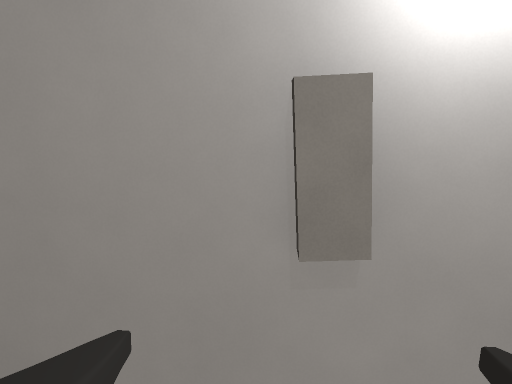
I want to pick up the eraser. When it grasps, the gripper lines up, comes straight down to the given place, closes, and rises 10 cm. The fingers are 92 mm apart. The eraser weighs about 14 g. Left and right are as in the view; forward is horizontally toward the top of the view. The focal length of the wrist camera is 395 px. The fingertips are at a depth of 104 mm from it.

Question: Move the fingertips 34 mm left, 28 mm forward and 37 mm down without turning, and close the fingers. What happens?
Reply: A finger hits the eraser on the way in.

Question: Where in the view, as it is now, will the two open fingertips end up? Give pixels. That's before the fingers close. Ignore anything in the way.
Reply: [68, 207] and [332, 216]
